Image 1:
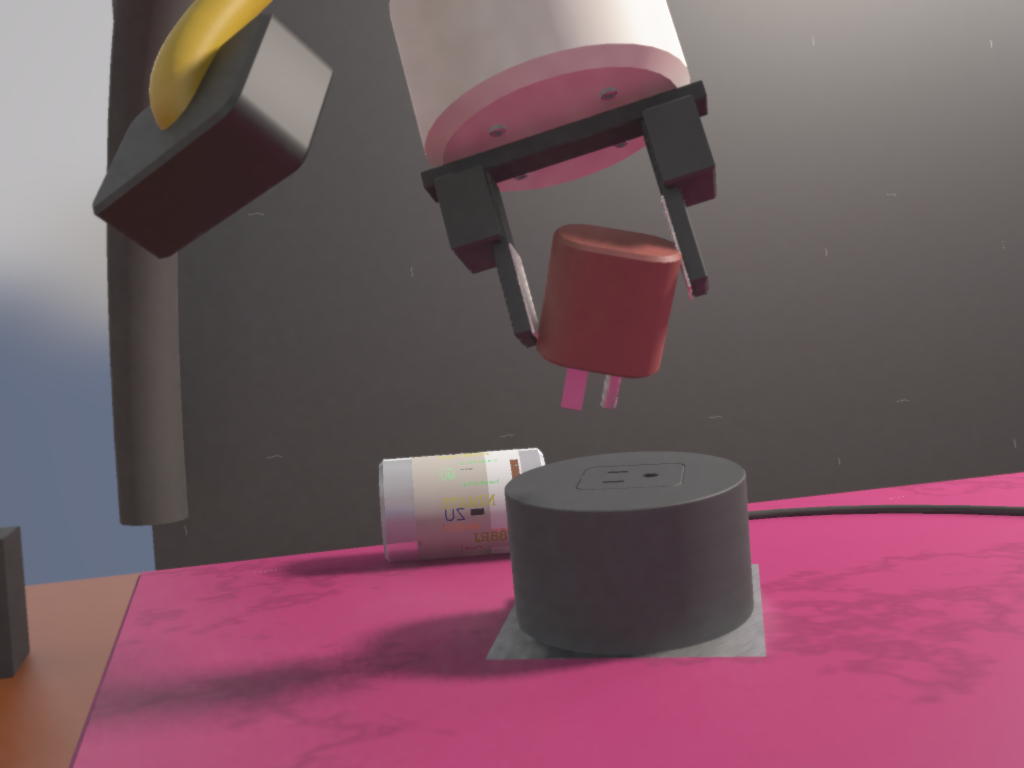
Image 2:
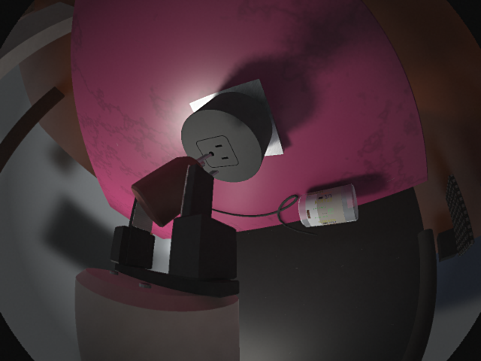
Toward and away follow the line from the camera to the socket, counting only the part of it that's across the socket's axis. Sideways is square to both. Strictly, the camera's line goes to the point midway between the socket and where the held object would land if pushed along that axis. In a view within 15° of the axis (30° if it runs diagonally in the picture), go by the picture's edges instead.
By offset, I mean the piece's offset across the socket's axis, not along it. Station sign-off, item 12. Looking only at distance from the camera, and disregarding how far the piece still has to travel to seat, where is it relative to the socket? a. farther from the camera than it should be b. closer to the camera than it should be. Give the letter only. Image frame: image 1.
b
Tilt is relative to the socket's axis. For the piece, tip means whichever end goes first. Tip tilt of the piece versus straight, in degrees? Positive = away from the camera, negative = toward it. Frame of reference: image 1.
+14°
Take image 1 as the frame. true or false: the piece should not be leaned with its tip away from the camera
true
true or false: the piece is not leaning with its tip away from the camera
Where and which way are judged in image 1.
false
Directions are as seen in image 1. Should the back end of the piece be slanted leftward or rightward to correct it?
It should be slanted leftward.
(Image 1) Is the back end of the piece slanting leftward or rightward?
It slants rightward.
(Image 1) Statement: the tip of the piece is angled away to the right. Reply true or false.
false
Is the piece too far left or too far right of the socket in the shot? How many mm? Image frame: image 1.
Left, 11.4 mm
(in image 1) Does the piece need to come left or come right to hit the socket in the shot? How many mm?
Right, 11.4 mm
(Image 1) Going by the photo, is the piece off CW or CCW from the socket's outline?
It's off 4° CCW.
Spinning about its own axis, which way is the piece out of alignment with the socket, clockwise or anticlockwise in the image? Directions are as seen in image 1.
It's out anticlockwise.
